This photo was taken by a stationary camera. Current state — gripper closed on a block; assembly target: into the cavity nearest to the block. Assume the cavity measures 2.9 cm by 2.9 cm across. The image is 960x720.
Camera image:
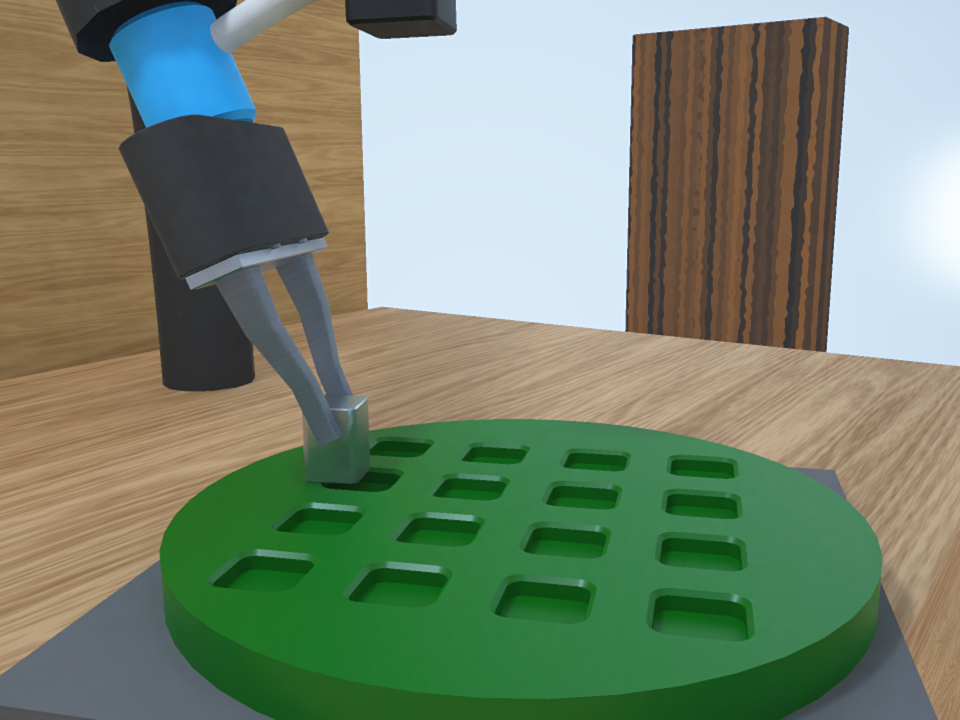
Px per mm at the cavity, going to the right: 2.2

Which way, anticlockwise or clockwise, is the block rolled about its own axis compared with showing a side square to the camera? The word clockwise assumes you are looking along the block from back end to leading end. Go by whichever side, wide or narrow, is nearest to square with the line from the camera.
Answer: Clockwise
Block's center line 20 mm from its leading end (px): (336, 433)
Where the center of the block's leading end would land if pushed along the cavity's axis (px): (338, 475)
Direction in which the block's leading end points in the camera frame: [0.01, 0.98, 0.21]

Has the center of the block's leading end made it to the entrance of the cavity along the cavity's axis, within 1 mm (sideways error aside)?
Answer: Yes
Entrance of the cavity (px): (363, 478)
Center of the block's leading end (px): (338, 474)

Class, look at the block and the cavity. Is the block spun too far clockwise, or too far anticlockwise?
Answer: anticlockwise

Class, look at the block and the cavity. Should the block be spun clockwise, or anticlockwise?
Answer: clockwise

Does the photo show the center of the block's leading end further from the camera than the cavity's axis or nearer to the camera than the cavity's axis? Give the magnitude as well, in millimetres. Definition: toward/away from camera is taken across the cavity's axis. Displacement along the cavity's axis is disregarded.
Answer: 6.9 mm further

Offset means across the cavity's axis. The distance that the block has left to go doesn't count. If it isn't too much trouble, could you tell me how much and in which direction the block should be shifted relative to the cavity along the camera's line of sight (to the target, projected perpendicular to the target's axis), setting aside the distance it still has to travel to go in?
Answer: 6.9 mm toward the camera
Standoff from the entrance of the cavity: 0.1 mm

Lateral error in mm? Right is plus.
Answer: -11.3 mm
